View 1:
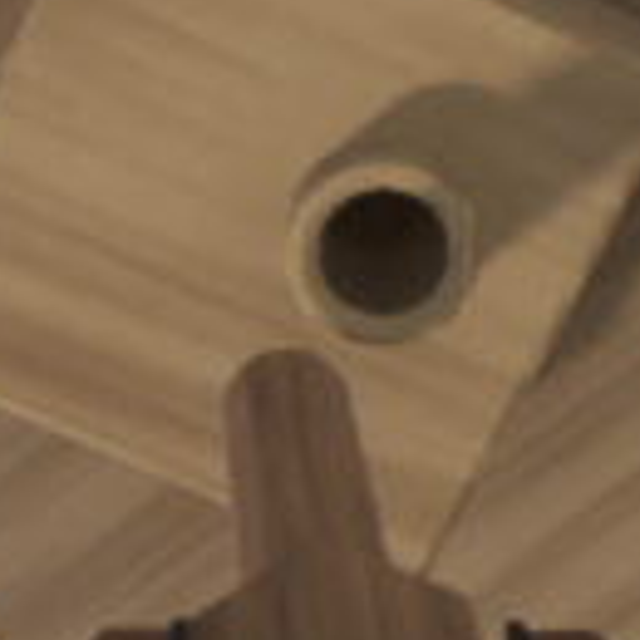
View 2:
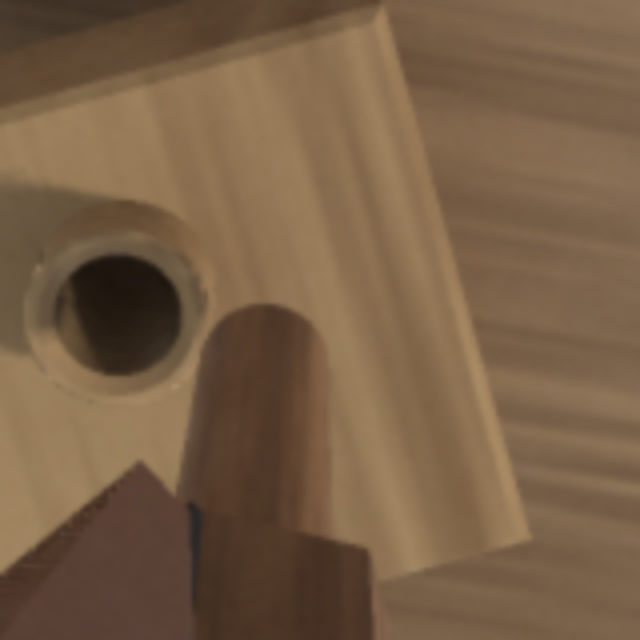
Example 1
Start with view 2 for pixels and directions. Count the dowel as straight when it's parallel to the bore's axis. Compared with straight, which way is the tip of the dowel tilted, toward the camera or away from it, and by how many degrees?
Away from the camera, 2°
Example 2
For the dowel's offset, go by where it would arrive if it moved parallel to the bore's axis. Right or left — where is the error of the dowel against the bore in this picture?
Right
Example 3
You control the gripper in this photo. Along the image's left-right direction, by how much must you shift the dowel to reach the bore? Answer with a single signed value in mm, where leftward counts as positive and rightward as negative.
+12.9 mm
